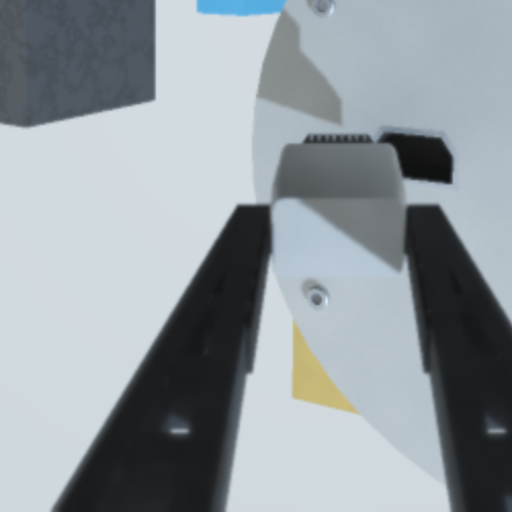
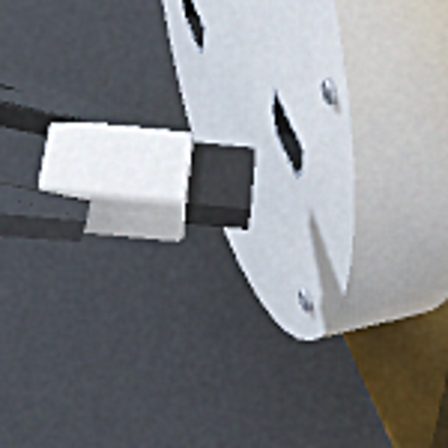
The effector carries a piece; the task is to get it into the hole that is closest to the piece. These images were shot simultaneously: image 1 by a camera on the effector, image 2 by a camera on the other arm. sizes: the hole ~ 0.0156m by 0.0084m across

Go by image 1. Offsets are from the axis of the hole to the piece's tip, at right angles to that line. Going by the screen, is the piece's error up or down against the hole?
The error is up on the screen.
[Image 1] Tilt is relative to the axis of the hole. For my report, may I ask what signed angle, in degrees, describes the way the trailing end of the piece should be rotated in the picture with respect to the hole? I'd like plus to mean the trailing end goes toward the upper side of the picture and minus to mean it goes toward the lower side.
+2.4°
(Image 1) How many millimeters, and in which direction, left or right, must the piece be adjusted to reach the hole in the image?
10.3 mm, right
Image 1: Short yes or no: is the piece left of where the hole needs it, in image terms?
Yes
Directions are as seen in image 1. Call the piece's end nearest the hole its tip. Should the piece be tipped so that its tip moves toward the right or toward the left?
Its tip should move toward the right.
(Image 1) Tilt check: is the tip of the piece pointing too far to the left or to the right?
left
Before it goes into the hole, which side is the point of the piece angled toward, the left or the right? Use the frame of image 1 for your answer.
It's angled toward the left.
